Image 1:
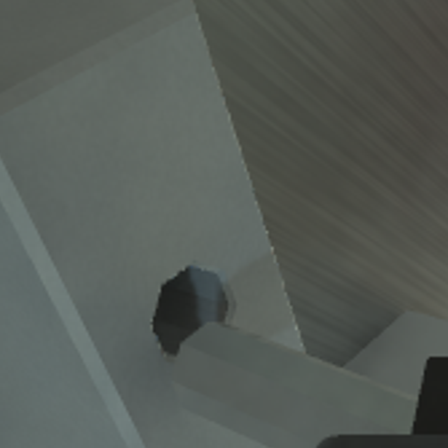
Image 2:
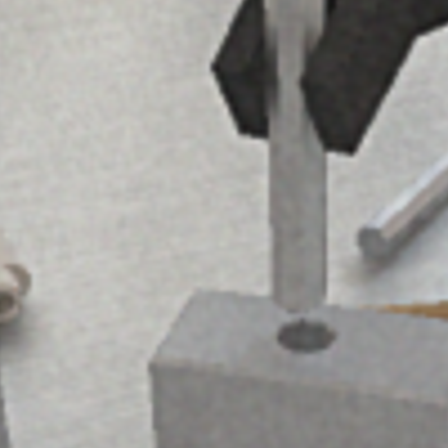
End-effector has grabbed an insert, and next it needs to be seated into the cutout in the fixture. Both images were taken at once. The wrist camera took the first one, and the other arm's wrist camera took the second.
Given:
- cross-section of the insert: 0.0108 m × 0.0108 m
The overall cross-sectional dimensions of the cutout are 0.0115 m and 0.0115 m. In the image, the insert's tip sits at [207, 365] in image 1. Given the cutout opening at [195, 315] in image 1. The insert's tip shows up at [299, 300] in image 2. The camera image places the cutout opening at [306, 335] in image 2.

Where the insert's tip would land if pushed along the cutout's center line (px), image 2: [299, 322]
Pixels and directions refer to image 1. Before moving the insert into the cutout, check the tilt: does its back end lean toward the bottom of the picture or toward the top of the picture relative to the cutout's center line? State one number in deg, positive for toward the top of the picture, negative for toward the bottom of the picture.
-3
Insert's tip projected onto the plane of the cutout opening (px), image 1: [175, 355]
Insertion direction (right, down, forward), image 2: [0.02, 0.80, 0.59]
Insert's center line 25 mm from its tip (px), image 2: [298, 189]
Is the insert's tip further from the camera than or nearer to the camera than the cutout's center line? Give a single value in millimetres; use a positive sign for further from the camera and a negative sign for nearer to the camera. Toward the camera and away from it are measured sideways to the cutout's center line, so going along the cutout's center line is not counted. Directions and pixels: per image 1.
-1
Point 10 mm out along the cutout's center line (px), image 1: [256, 334]
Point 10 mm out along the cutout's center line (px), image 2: [306, 293]
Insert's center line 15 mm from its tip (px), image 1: [298, 404]
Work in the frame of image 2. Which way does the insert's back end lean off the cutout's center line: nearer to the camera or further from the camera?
Further
